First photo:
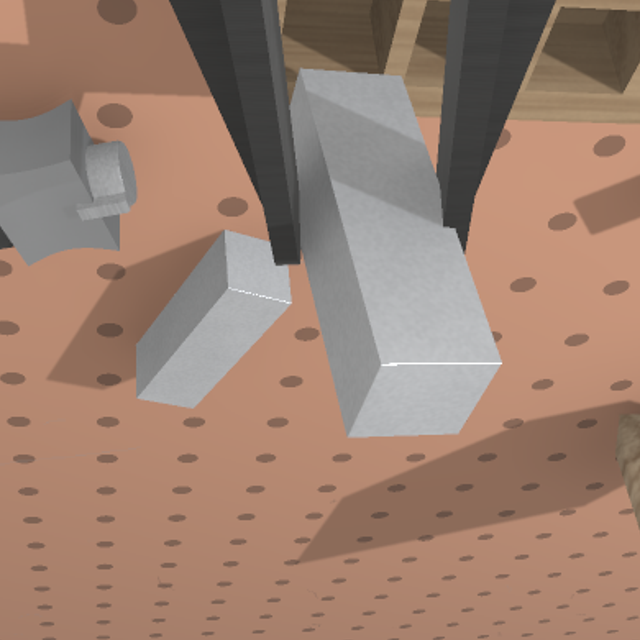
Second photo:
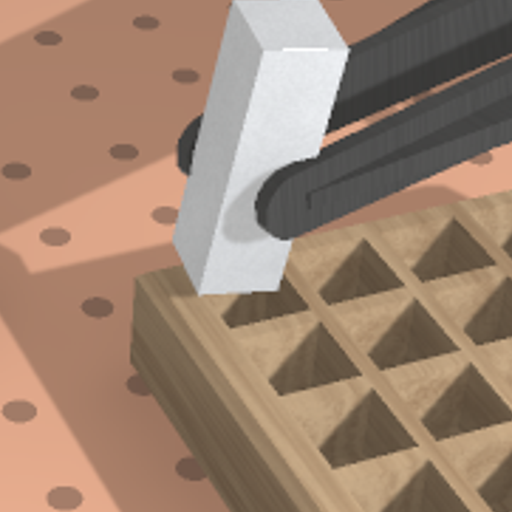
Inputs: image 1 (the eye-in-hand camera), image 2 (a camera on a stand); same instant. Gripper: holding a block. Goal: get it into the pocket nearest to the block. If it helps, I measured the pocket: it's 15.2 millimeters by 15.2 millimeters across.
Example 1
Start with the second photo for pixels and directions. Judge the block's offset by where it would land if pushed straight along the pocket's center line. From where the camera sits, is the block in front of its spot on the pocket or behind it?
in front
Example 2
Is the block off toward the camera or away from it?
toward
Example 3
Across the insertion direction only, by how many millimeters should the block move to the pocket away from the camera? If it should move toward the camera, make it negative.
+3.1 mm
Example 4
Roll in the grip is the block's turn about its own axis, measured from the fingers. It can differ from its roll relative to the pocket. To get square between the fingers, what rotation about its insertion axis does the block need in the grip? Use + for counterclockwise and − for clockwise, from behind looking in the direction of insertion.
17°
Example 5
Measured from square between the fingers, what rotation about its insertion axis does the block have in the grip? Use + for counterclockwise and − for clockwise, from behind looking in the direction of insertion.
-17°
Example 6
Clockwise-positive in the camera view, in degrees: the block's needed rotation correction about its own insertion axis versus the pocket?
-6°
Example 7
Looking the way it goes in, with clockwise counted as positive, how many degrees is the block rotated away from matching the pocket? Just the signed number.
+6
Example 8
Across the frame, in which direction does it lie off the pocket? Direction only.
left
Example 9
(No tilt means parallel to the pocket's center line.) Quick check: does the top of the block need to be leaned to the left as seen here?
Yes.
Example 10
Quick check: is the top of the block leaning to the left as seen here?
No.
